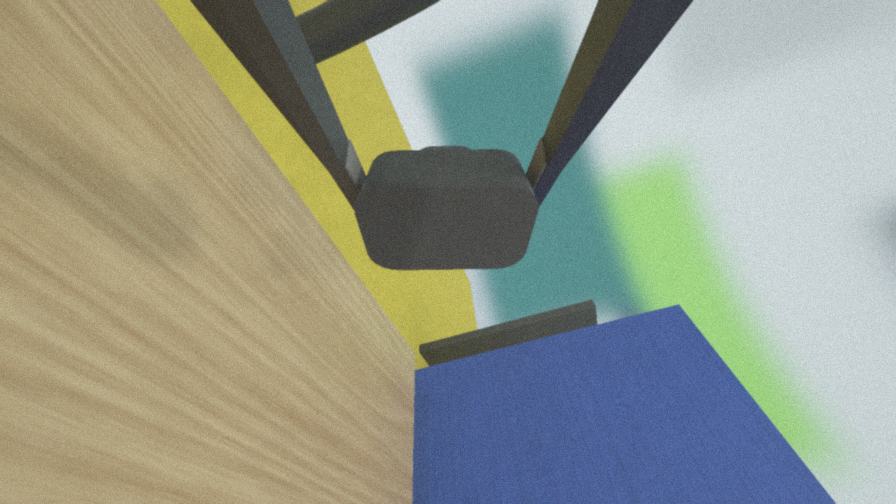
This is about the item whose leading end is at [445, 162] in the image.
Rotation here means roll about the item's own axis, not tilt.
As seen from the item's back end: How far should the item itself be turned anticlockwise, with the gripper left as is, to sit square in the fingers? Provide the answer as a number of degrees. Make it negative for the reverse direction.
0.0
